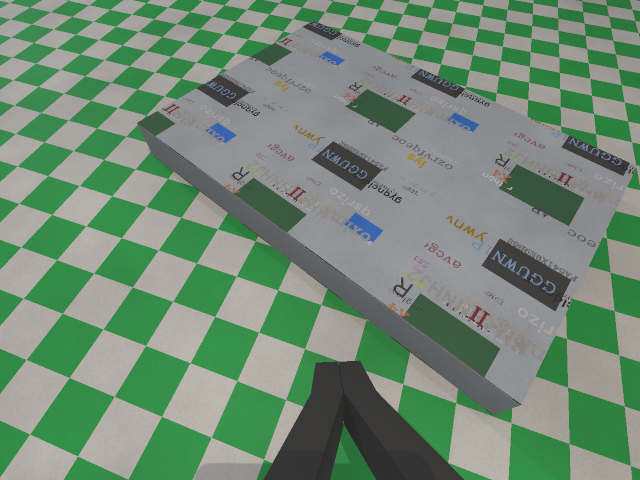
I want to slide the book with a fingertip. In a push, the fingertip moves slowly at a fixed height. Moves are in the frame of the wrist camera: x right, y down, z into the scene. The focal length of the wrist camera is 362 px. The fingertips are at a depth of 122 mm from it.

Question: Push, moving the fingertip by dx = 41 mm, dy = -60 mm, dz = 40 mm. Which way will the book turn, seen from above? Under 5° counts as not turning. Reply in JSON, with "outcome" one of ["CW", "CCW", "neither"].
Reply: {"outcome": "CCW"}

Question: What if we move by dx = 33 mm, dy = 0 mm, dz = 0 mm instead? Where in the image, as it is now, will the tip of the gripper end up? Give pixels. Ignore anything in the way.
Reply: (436, 376)

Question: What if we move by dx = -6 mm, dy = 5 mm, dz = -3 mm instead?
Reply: (320, 395)

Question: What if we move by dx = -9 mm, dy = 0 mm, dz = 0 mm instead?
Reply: (311, 376)

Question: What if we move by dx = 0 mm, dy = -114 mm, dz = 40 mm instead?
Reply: (333, 88)

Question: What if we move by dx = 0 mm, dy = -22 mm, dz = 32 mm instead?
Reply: (334, 296)
